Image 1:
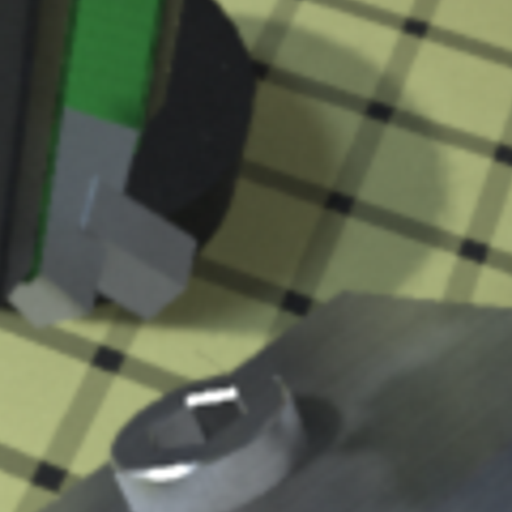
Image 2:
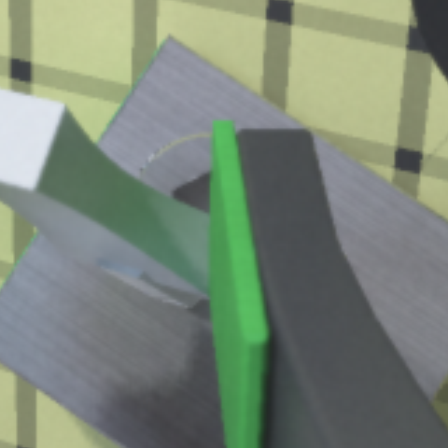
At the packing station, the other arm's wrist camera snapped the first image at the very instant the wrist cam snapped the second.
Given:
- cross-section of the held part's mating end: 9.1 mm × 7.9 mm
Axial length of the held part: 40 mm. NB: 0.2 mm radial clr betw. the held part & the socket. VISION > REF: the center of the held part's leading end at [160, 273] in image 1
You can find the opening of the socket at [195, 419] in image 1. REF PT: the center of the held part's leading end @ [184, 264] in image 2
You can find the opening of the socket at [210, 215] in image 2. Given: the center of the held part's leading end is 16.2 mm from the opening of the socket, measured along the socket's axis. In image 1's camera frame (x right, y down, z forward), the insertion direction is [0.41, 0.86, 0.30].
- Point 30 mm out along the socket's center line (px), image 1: [66, 127]
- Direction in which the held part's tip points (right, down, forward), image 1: [0.76, 0.43, 0.49]
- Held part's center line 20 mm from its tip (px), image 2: [86, 202]
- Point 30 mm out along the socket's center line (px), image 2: [235, 218]
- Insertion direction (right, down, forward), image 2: [0.00, 0.20, 0.98]
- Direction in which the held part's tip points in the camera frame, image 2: [0.48, 0.46, 0.75]
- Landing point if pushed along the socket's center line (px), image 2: [176, 258]
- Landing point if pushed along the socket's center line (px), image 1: [229, 433]
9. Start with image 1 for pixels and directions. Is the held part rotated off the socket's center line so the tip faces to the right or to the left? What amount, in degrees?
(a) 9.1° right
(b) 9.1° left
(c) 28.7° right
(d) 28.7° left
c
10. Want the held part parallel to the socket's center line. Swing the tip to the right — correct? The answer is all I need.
No
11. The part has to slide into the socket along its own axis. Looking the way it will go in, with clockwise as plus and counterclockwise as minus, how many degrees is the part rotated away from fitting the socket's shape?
-16.3°
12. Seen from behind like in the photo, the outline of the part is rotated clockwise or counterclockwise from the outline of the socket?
counterclockwise
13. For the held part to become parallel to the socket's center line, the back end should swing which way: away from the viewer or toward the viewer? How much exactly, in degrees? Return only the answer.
19.7° away
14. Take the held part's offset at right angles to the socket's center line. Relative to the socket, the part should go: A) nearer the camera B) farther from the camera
B
